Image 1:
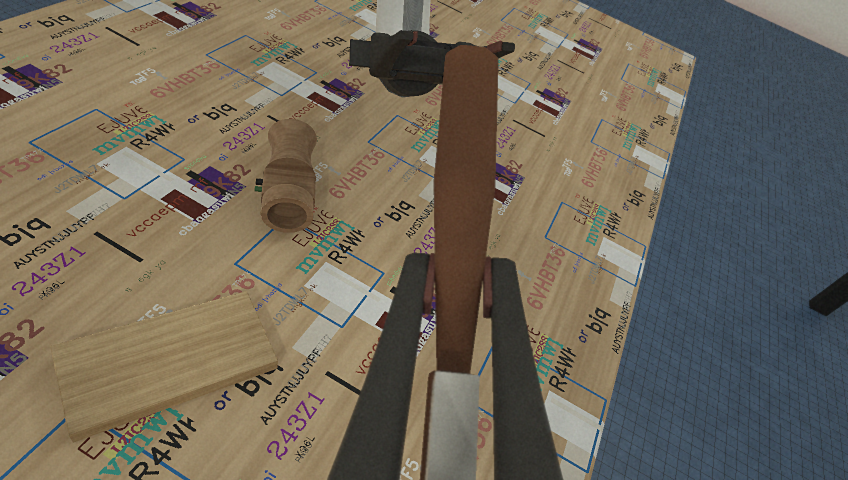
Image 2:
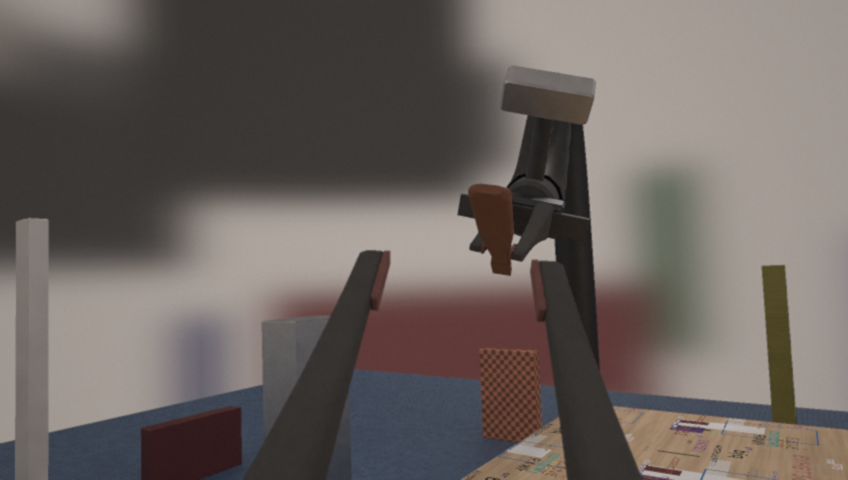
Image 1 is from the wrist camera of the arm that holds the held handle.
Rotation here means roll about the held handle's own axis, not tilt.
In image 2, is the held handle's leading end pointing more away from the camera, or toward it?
toward

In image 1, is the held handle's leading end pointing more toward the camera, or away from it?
away

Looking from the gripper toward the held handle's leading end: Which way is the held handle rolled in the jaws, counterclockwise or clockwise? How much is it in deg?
clockwise, 5 deg

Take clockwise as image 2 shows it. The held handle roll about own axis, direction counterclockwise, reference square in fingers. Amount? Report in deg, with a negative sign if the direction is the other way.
5

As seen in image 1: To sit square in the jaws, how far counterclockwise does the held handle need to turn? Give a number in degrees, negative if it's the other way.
5
